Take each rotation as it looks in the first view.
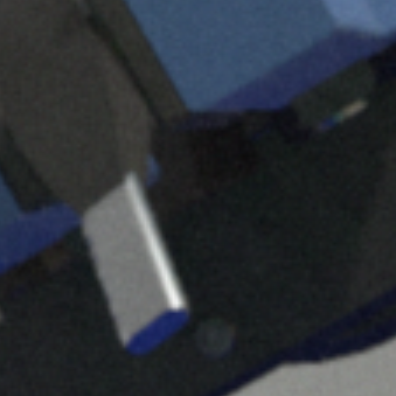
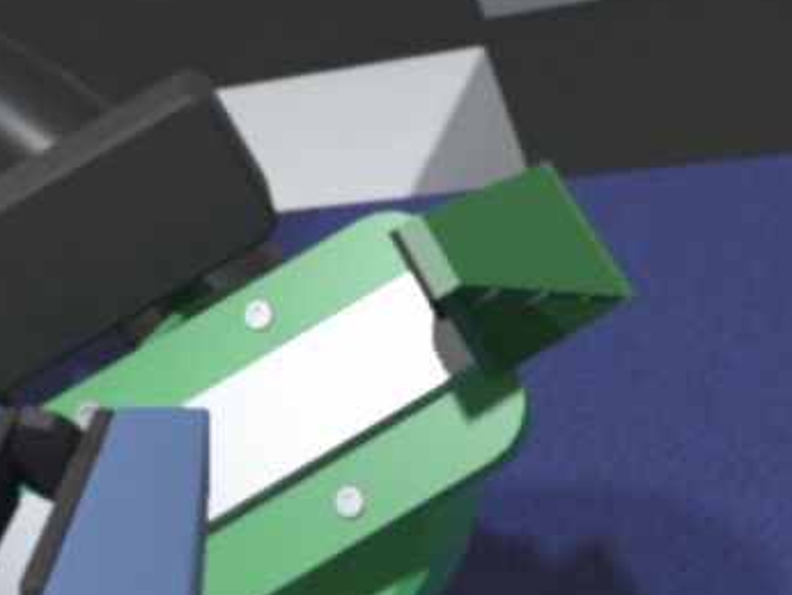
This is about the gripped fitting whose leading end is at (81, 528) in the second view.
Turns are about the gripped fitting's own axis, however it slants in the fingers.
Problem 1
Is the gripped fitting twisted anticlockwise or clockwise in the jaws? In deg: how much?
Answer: Anticlockwise, 10°
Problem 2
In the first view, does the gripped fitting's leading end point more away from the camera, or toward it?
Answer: Toward
